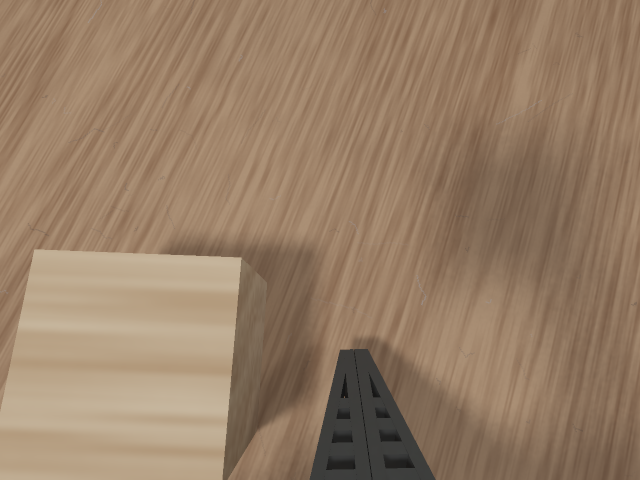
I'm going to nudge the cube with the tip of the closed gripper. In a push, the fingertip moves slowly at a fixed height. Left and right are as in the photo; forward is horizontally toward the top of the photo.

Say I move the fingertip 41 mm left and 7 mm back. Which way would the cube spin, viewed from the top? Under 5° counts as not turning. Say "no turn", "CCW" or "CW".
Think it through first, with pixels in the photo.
The push goes from [353, 359] to [203, 386].
In the photo, it goes mostly left.
The center of mass is at [163, 355]. Projected to the push's height, it's at [180, 352].
The push's line passes below the center of mass.
Pushing left, below the center of mass, turns it clockwise.
Answer: CW

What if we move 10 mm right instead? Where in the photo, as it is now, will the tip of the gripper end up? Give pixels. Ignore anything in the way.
[390, 359]

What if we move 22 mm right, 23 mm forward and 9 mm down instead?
[420, 283]

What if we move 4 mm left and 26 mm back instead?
[339, 464]
